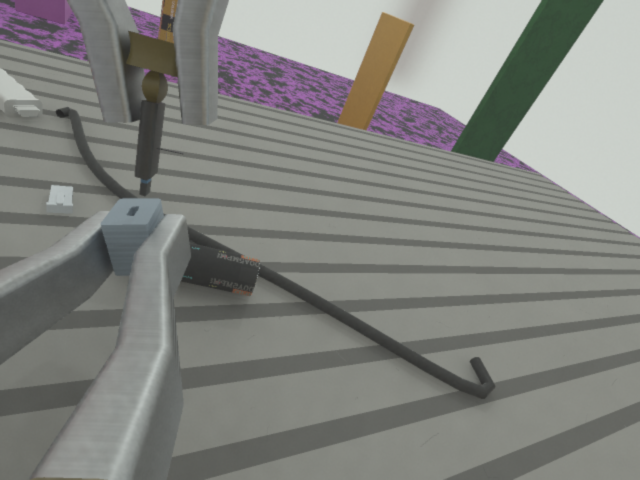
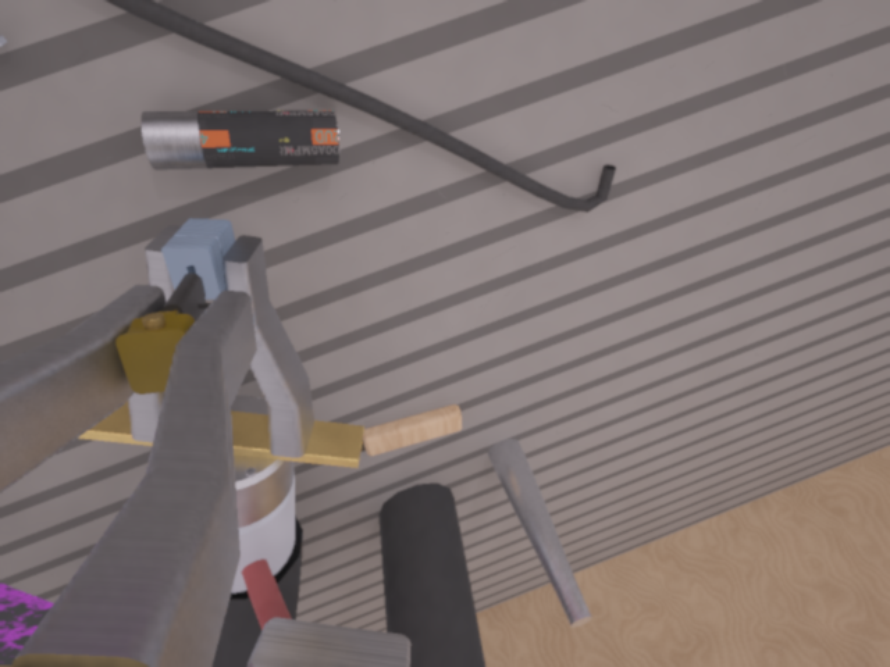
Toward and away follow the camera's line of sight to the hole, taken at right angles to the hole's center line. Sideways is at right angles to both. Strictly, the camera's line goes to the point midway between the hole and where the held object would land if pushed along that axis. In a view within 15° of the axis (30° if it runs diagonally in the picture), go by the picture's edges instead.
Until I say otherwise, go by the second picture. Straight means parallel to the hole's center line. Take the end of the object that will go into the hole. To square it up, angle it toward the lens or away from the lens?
Toward the lens

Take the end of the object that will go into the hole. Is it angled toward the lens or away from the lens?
Away from the lens

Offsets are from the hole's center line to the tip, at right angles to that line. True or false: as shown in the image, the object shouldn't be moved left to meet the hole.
False

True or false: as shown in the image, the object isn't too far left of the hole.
True

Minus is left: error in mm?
4 mm

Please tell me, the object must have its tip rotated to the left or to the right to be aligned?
To the right.

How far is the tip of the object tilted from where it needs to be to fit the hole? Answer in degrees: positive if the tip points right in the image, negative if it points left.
-2.1°

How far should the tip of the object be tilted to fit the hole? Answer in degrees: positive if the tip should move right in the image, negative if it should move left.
+2.1°
